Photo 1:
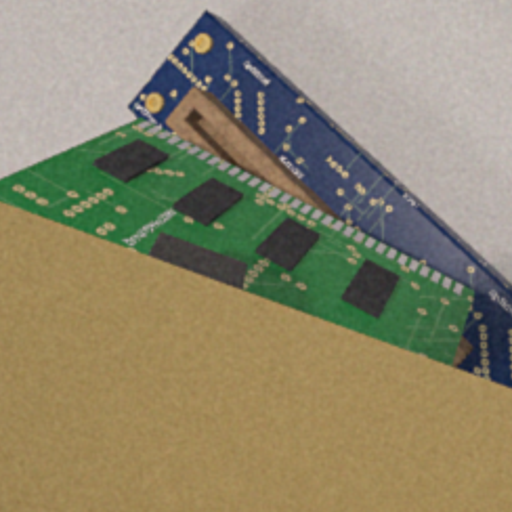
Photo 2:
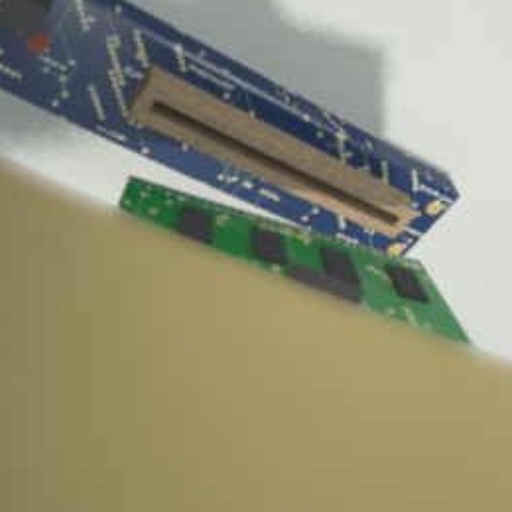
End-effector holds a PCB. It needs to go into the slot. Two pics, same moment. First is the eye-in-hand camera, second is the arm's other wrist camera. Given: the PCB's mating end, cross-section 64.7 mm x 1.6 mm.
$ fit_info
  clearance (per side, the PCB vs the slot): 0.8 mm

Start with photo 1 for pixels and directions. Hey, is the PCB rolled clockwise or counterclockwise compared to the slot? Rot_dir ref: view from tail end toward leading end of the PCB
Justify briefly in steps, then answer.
Across its leading end, its midline runs from x=145, y=123 to x=466, y=291
Matched to the slot, that would run from x=162, y=90 to x=443, y=323
So it's rolled about 13° counterclockwise
Answer: Counterclockwise
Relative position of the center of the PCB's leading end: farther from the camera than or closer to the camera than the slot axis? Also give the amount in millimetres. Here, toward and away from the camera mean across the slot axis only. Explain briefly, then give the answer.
Photo 1: leading end at x=300, y=204, slot at x=303, y=227
Photo 2: leading end at x=278, y=223, slot at x=285, y=170
Let g be the gap along the axis, d the offset away from photo 1's camera, and s the offset downward in photo 1
s ≈ -4.1 mm
In photo 1 it looks 0.7 mm out along the axis: 0.35 g + 0.94 d + 0.03 s = 0.7
In photo 2 it looks 10.3 mm out along the axis: 0.62 g + 0.09 d - 0.78 s = 10.3
Solving: g = 12.0 mm, d = -3.6 mm
Answer: Closer, 3.6 mm
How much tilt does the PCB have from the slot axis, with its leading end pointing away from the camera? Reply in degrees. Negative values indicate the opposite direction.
2
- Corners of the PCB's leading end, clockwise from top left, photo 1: x=146, y=119, x=468, y=287, x=464, y=295, x=144, y=127
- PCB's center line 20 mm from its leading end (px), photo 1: x=256, y=246
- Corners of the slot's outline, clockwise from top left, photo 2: x=156, y=100, x=401, y=218, x=393, y=227, x=148, y=111
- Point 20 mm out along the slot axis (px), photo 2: x=301, y=231
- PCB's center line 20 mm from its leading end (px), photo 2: x=287, y=264
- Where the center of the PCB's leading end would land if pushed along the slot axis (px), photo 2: x=270, y=187
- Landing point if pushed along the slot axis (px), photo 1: x=323, y=206
